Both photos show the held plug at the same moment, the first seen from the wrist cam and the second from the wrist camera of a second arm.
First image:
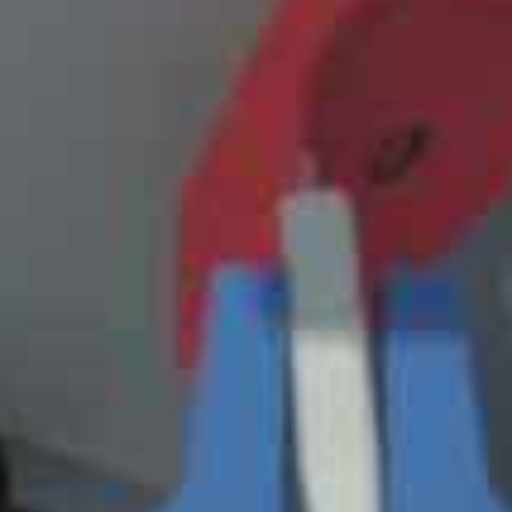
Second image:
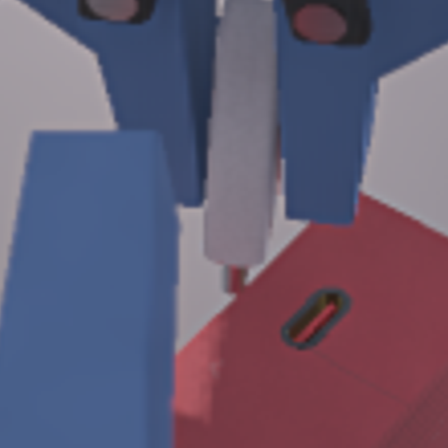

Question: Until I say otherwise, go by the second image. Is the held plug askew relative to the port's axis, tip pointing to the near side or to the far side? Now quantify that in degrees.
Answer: 1 degree to the near side
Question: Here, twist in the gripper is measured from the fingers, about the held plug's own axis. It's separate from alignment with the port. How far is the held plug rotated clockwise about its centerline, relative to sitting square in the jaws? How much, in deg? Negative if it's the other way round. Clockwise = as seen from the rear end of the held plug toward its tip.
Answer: -4
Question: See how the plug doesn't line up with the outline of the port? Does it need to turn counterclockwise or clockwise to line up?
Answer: clockwise
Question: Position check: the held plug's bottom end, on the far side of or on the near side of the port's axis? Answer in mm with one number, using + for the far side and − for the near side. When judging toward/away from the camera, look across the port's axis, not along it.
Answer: +2.9
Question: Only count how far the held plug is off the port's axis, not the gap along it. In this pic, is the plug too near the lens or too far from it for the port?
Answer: Too far
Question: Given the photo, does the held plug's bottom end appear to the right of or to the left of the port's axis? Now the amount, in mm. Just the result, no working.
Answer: 8.9 mm left
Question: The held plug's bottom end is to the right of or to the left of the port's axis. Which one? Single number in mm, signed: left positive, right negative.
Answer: +8.9
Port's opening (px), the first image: (397, 155)
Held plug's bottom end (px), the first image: (313, 176)
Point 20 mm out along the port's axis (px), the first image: (418, 317)
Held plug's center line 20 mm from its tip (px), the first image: (329, 343)
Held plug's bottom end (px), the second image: (236, 269)
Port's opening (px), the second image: (316, 317)
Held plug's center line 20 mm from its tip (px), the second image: (248, 128)
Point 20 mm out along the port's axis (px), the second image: (330, 181)
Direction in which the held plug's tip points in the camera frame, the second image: [-0.11, 0.71, 0.69]
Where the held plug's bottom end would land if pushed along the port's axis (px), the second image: (235, 291)
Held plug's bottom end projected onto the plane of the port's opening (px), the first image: (310, 150)
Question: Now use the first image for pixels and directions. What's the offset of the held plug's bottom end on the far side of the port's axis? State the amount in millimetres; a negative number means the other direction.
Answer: -2.5
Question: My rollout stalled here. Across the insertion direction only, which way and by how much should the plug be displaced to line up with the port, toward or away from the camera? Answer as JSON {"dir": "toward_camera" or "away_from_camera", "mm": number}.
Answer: {"dir": "away_from_camera", "mm": 2.5}
